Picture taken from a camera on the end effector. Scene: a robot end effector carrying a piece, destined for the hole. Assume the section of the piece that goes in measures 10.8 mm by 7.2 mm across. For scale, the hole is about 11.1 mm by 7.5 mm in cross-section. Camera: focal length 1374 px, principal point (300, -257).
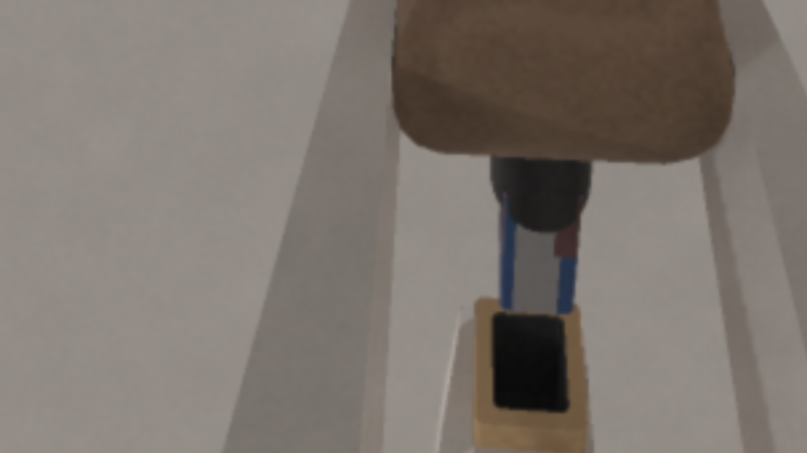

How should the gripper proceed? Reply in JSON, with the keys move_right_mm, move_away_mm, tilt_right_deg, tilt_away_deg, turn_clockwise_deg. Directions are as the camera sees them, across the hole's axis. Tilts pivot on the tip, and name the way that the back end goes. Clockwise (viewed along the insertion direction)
{"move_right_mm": 0.0, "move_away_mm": 0.0, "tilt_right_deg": 0, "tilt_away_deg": 0, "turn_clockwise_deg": 0}
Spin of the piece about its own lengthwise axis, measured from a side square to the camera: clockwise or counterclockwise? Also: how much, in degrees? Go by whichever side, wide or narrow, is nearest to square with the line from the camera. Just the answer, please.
5 degrees counterclockwise
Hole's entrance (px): (529, 360)
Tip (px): (534, 268)
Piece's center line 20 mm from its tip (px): (542, 129)
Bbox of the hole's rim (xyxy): [493, 313, 567, 411]
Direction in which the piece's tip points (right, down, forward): [0.05, 0.85, 0.52]
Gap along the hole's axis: 1.5 cm
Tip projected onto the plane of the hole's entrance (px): (529, 360)
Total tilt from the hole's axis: 0 degrees
